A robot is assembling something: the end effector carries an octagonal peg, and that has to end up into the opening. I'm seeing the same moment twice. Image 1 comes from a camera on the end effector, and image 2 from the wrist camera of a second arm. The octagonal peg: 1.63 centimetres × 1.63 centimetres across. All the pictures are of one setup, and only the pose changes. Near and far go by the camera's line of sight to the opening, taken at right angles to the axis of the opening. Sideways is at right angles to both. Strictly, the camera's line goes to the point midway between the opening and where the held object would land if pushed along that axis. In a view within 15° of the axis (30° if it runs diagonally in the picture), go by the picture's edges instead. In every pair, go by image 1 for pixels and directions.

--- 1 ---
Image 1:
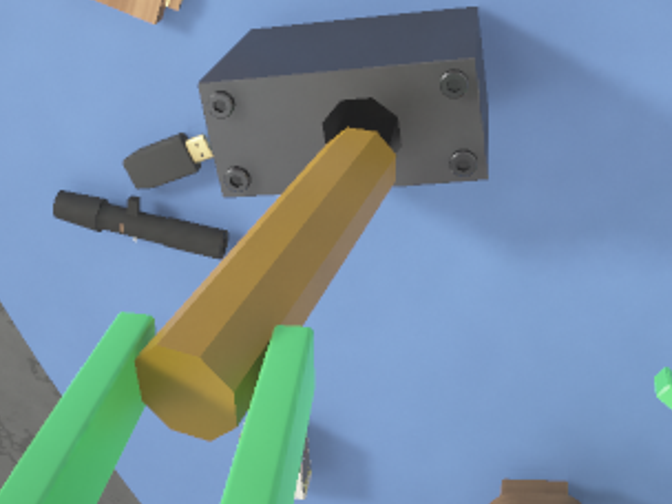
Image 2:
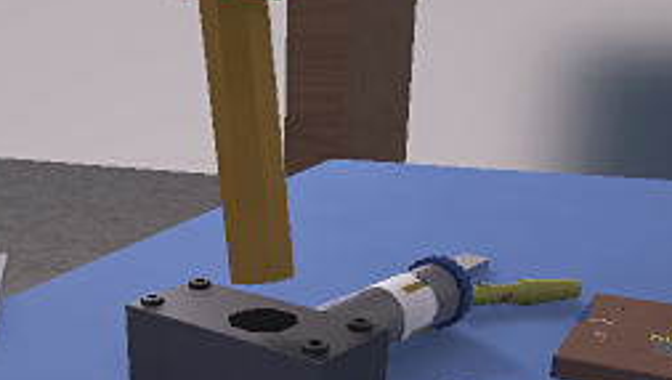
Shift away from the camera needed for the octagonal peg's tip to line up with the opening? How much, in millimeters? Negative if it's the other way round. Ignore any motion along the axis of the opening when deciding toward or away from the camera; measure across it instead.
-1.0
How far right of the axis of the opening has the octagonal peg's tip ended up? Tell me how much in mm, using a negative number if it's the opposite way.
1.9
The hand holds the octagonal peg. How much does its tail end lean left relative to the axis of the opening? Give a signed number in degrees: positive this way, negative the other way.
9
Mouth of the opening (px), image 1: (361, 135)
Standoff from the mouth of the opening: 12.4 mm

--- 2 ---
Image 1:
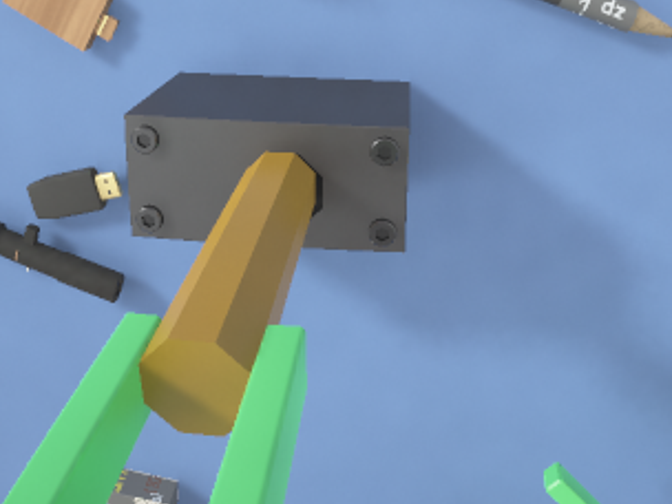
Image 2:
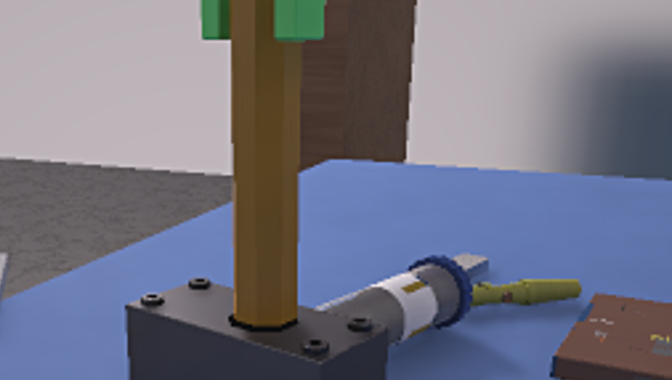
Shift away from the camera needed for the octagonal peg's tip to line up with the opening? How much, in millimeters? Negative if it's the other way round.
1.2
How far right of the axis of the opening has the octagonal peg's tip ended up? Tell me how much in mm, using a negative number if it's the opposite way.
-1.2
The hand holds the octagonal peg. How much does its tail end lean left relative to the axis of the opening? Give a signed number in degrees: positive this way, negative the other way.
0
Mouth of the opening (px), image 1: (283, 191)
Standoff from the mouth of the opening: 0.9 mm

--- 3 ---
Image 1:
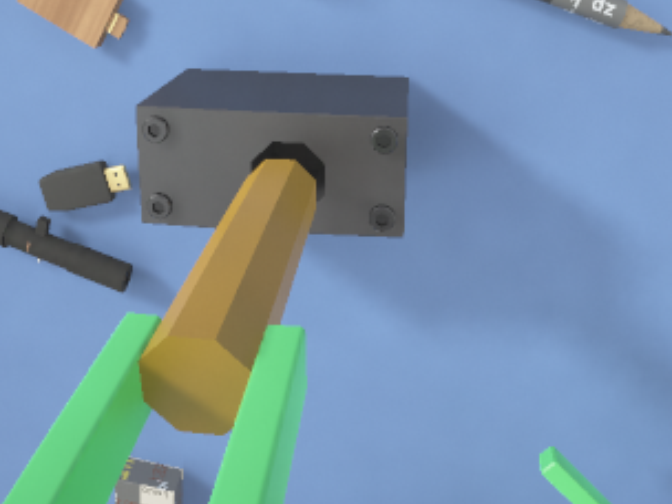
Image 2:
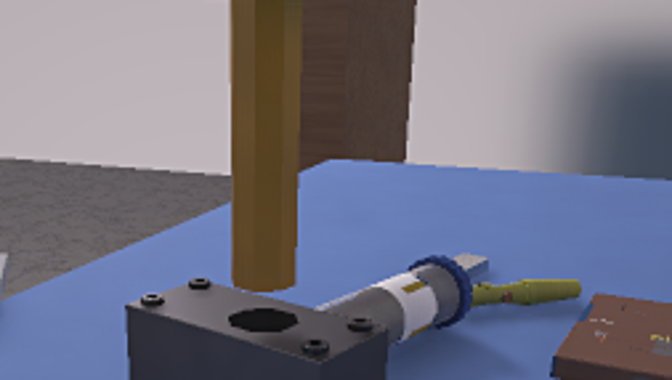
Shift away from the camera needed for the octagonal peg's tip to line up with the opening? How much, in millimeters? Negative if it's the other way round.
0.0
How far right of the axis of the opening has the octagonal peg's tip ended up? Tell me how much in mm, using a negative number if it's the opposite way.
0.0
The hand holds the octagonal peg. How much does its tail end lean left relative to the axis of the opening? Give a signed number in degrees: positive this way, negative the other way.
0
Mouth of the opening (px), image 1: (288, 178)
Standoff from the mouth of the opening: 10.6 mm

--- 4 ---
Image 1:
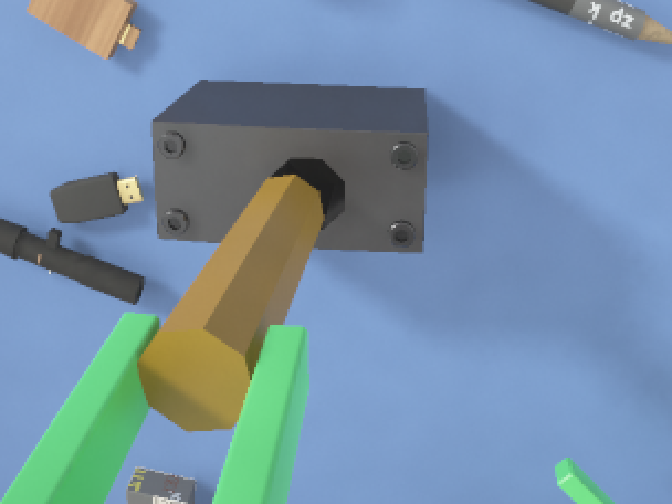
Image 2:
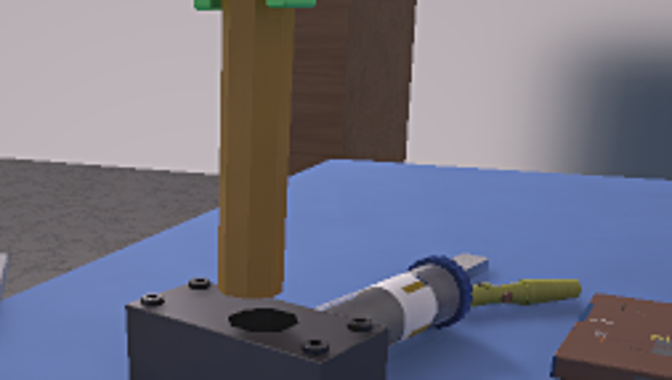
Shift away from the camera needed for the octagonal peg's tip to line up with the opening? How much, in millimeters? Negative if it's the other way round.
-2.3
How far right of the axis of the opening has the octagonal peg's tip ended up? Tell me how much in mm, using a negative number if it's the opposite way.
-2.9
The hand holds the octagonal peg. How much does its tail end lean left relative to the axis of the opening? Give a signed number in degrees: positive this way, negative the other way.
2
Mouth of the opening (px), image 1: (306, 194)
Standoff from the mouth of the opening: 7.8 mm

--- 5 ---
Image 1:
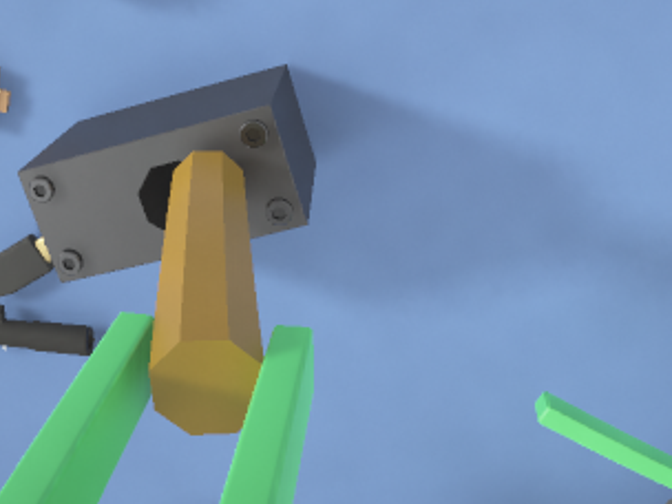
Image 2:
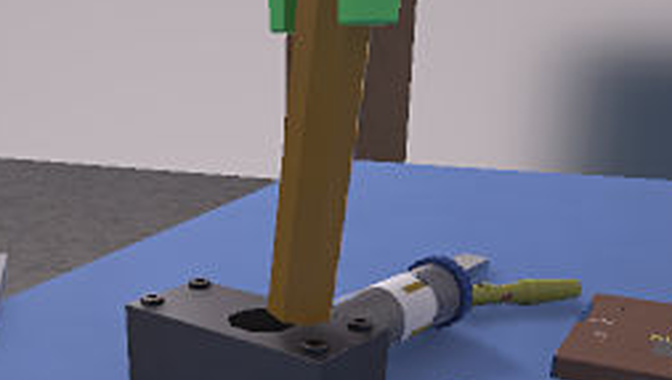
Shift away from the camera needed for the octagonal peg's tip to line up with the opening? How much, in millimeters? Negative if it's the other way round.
9.1
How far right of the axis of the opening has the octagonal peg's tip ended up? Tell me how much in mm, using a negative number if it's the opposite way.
4.9
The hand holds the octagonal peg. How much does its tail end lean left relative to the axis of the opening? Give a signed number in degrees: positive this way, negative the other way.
-8
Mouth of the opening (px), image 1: (177, 199)
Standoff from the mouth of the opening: 4.2 mm
